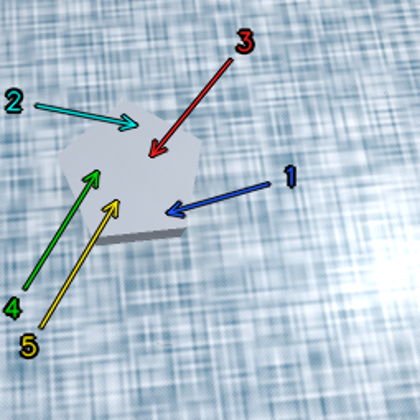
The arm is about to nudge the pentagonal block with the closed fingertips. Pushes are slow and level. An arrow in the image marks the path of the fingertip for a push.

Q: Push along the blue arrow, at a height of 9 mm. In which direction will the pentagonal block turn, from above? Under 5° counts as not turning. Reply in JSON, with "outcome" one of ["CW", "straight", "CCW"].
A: {"outcome": "CW"}
